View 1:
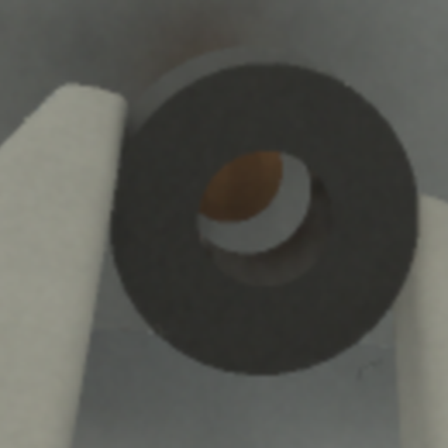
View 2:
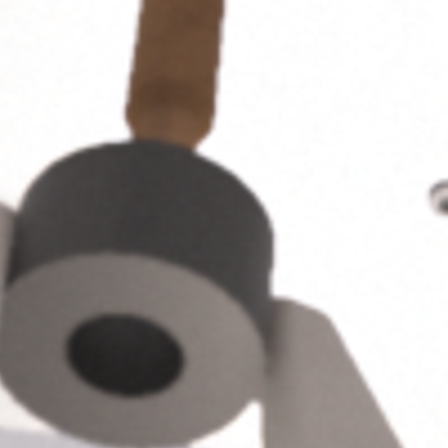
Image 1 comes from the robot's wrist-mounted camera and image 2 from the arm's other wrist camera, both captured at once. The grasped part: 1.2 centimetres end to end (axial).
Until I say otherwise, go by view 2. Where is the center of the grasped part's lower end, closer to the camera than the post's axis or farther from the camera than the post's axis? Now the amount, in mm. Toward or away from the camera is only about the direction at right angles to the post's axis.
0.7 mm farther
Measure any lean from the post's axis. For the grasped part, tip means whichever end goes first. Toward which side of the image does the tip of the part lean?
Right
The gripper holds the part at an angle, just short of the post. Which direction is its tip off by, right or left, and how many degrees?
Right, 2 degrees
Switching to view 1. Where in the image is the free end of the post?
(231,173)
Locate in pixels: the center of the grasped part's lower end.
(248,190)
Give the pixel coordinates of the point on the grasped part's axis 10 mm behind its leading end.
(262,213)
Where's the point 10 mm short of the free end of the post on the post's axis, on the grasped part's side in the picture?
(237,196)
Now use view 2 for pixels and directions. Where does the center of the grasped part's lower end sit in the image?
(146,234)
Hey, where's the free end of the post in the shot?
(168,128)
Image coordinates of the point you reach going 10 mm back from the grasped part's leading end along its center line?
(128,334)
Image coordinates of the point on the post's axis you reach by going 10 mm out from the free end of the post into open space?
(157,216)
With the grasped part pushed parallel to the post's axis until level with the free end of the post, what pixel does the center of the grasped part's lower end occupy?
(159,134)
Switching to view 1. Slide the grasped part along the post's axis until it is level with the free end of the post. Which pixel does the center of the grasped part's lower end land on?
(240,164)
